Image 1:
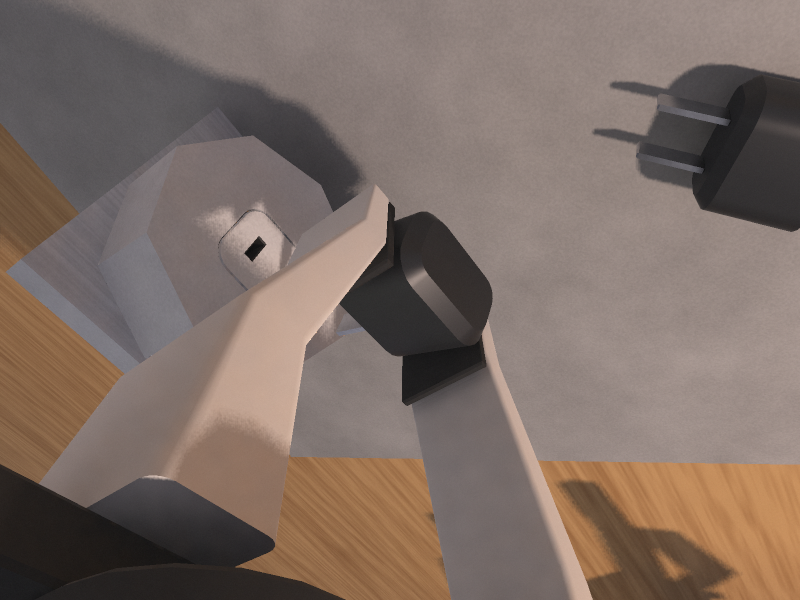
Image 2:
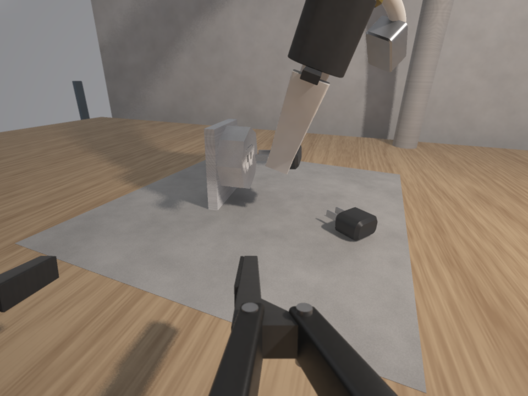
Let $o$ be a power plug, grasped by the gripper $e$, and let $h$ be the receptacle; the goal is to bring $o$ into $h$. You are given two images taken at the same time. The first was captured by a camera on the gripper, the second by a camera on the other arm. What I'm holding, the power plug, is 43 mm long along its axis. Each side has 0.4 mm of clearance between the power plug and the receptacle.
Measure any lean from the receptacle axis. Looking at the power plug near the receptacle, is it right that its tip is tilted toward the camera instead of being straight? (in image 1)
No
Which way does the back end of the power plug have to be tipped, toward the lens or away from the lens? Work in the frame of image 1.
Away from the lens
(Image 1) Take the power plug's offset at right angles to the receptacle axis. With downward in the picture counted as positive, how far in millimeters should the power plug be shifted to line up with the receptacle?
-16.4 mm
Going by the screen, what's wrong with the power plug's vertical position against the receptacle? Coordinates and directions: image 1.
It's low
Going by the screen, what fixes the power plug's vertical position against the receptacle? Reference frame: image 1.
Bring it higher
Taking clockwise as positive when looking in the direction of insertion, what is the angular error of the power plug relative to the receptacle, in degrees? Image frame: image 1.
-7°
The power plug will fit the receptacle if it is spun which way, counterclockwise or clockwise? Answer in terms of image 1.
clockwise
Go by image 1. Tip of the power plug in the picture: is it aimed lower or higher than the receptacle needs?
higher
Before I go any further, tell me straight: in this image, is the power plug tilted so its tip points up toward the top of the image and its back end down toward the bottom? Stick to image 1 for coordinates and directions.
Yes
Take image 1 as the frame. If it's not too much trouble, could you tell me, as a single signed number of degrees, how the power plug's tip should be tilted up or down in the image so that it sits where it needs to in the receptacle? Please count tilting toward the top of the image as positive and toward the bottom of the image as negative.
-4°
